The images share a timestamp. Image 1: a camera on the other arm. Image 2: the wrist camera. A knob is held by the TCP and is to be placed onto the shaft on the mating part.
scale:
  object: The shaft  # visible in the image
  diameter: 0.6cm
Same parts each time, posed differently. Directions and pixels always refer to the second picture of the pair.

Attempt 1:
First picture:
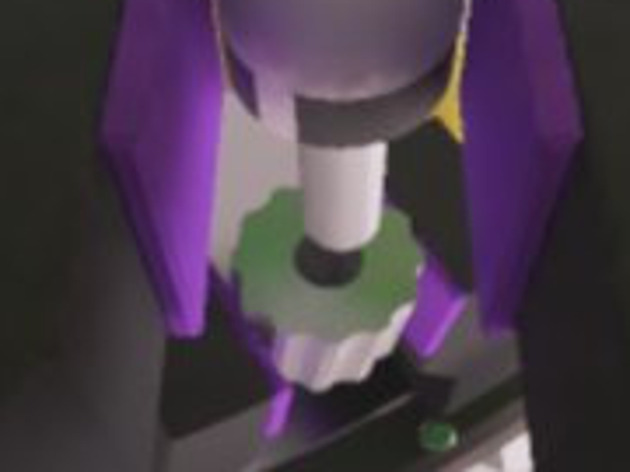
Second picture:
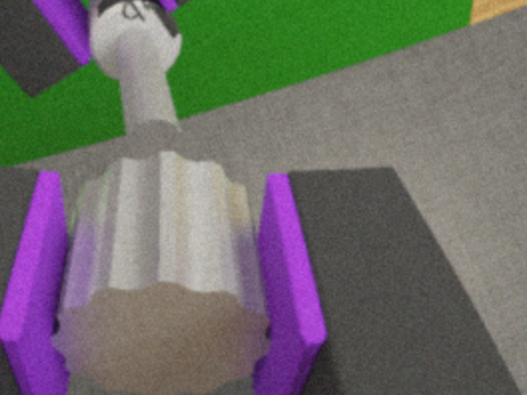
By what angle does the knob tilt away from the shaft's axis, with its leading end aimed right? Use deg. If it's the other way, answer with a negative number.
8
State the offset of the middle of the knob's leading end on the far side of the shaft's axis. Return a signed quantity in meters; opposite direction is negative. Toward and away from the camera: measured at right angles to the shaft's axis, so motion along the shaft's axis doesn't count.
0.001
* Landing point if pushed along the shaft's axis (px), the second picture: (149, 150)

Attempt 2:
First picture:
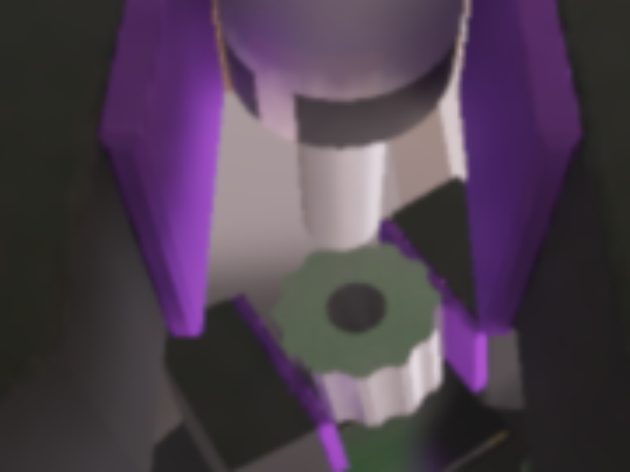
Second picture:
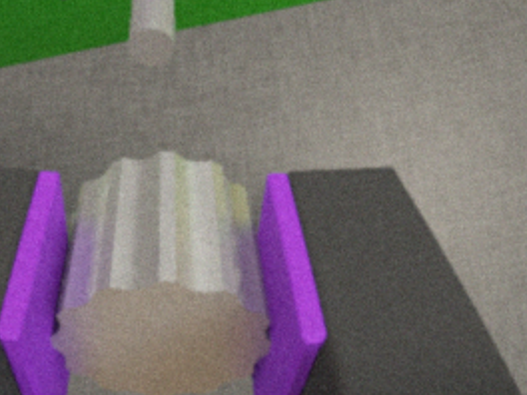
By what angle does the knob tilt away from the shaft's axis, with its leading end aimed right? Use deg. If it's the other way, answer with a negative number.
0
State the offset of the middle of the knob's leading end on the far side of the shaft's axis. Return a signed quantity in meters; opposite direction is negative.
0.000
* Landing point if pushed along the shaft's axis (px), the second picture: (165, 47)

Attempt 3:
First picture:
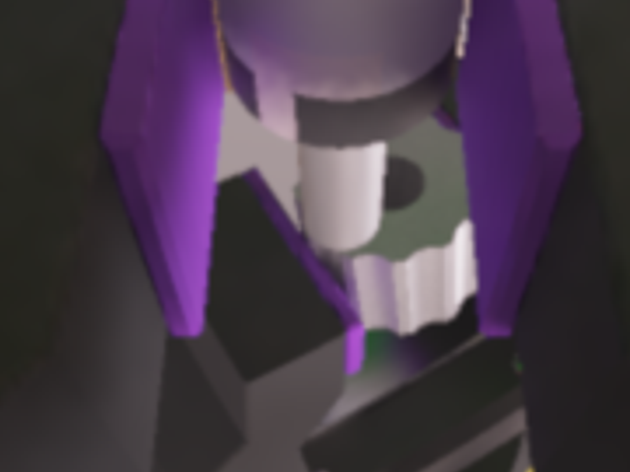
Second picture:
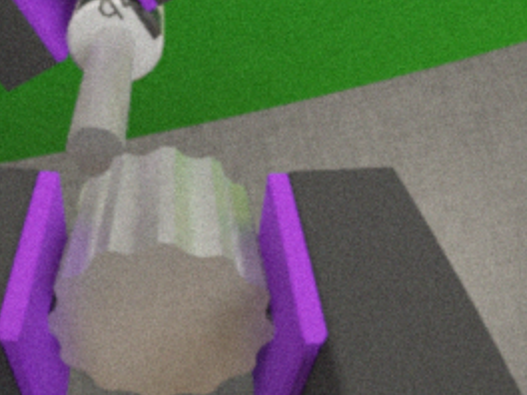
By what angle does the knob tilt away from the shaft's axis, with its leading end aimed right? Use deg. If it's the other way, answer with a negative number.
2
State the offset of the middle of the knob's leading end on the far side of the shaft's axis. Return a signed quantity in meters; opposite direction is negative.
0.003
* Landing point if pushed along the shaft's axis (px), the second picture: (164, 175)

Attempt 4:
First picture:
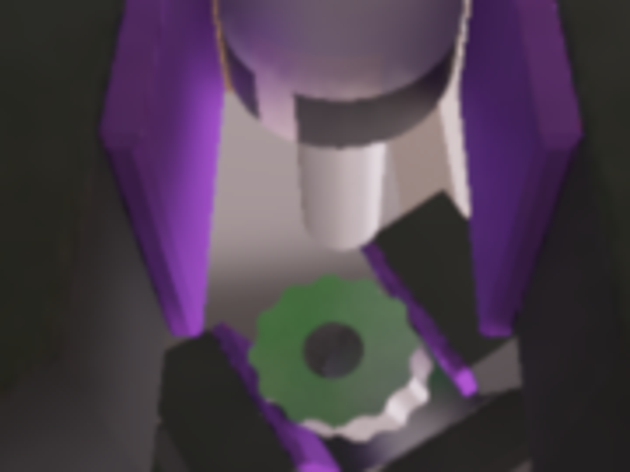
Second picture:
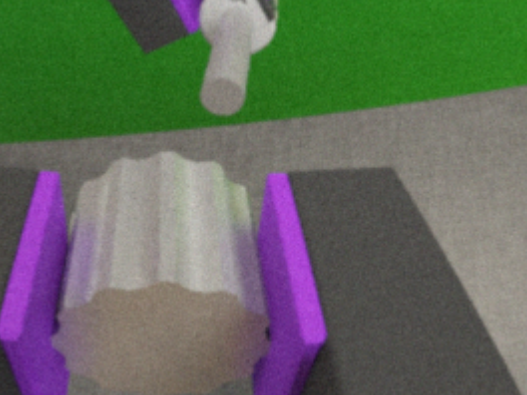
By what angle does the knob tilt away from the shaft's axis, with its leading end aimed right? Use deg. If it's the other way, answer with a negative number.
-11
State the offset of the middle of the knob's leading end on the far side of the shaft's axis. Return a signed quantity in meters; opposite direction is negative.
-0.002
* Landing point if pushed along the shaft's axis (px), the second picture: (204, 77)
